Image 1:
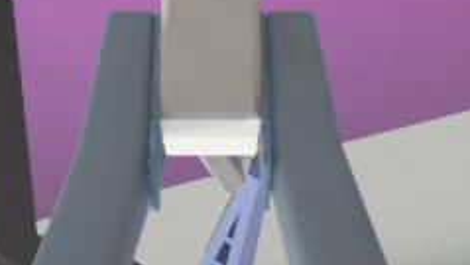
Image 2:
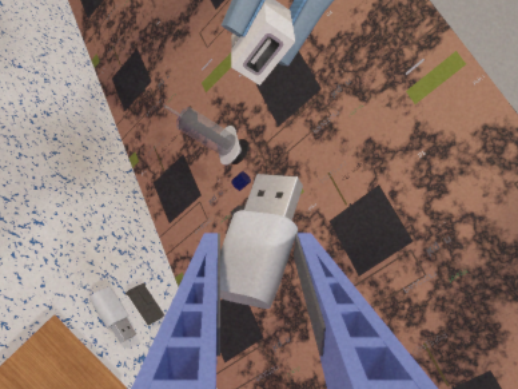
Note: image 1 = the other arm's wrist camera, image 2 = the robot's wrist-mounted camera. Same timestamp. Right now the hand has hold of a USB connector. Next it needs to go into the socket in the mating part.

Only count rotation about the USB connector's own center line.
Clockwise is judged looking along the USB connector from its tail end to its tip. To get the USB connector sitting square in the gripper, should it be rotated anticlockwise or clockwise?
Clockwise
